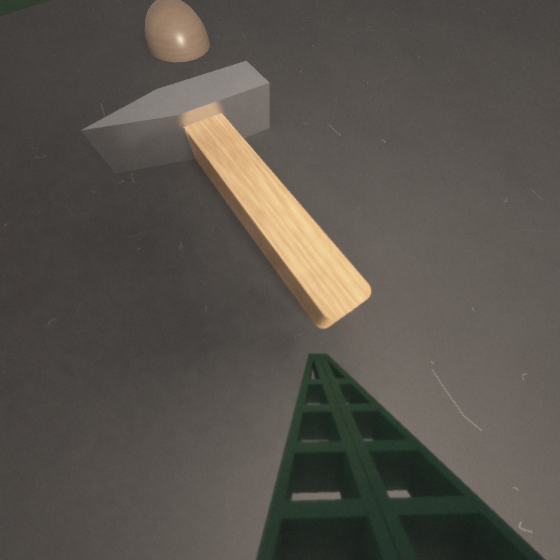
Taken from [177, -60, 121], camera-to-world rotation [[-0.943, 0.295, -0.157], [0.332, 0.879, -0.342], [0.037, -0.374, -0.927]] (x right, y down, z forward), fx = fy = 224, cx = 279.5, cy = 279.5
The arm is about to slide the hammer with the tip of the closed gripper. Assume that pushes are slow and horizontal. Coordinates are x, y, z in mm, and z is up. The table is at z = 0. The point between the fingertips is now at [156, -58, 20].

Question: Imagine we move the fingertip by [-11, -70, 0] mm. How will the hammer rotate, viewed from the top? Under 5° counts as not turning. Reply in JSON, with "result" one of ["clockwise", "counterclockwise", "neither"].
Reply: {"result": "counterclockwise"}

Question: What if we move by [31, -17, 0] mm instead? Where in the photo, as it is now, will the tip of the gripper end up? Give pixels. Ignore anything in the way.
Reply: [235, 342]

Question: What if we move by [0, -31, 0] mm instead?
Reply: [292, 293]

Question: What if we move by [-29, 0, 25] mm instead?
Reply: [408, 324]

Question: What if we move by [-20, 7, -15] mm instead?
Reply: [354, 360]
